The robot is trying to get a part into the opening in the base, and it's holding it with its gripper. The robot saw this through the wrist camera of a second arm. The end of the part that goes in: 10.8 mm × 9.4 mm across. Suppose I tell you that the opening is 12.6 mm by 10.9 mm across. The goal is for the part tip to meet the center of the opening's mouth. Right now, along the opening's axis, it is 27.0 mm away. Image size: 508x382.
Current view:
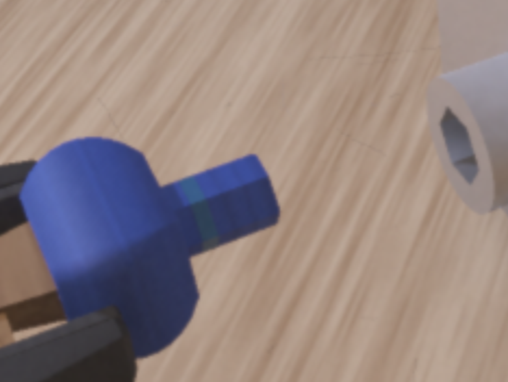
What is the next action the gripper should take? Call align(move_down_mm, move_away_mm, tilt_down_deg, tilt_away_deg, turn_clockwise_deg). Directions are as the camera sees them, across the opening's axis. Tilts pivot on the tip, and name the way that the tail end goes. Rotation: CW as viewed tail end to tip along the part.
align(3.8, -3.7, 0, -2, -2)
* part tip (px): (267, 188)
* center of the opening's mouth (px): (459, 146)
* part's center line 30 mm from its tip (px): (44, 271)
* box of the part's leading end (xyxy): [254, 155, 280, 220]
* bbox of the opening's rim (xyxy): [440, 107, 478, 184]
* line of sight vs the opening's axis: 71°
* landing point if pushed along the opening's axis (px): (442, 124)
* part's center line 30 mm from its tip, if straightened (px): (44, 269)
